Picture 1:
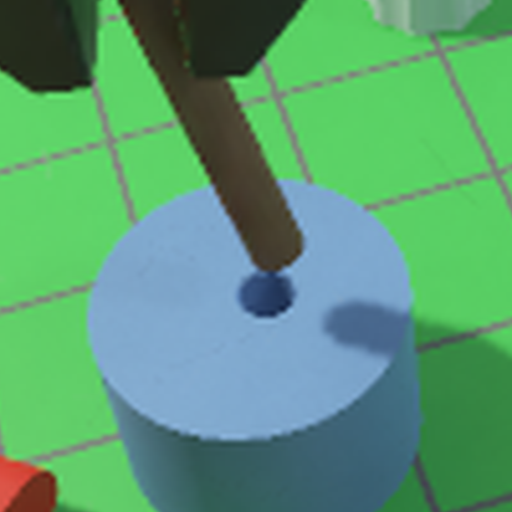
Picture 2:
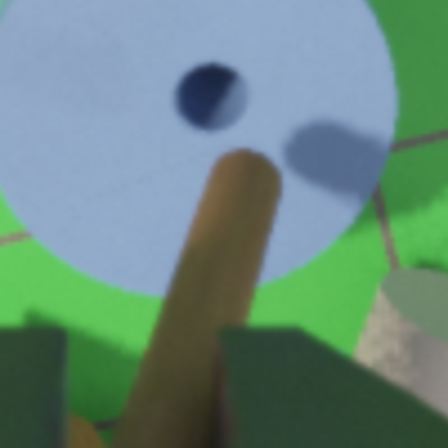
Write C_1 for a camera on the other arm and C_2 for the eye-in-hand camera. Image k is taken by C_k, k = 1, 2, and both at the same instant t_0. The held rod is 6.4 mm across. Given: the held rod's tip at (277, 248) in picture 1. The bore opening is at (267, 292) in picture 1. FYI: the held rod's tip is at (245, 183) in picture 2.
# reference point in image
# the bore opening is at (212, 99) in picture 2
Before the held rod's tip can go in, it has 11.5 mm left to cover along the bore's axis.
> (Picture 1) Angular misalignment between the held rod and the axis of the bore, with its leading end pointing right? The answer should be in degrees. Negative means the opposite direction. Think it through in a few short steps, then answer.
Leading end at (277, 248)
30 mm back along its center line: (186, 65)
If it were straight, that would be at (244, 56)
The difference has a component of 58.9 px left
At about 10.26 px/mm, that's 58.9 / 10.26 = 5.7 mm
Its back end leans asin(5.7 / 30) = 11° that way, so its leading end points right
Answer: +11
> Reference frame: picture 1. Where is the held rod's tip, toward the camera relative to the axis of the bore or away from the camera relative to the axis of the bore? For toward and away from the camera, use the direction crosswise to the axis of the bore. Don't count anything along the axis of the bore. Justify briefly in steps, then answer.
Picture 1: leading end at (277, 248), bore at (267, 292)
Picture 2: leading end at (245, 183), bore at (212, 99)
Let g be the gap along the axis, d the offset away from picture 1's camera, and s the offset to the right in picture 1
s ≈ 1.9 mm
In picture 1 it looks 4.6 mm out along the axis: 0.61 g + 0.79 d - 0.01 s = 4.6
In picture 2 it looks 7.3 mm out along the axis: 0.39 g - 0.92 d - 0.01 s = 7.3
Solving: g = 11.5 mm, d = -3.1 mm
Answer: Toward
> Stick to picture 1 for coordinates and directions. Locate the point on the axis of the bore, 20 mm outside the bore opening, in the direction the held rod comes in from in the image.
(246, 179)
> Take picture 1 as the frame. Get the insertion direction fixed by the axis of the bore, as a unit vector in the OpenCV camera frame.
[0.06, 0.59, 0.80]
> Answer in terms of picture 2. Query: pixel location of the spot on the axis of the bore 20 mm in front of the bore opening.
(223, 196)
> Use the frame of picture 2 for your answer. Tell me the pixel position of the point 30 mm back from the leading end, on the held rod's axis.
(186, 371)
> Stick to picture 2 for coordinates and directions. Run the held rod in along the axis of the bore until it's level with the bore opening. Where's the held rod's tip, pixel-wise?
(237, 128)
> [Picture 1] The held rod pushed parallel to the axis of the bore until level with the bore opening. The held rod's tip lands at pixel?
(287, 310)
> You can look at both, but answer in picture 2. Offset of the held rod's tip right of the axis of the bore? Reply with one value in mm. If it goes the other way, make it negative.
+1.9
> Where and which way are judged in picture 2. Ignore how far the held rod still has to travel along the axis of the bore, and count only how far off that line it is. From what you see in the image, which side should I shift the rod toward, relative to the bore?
The left
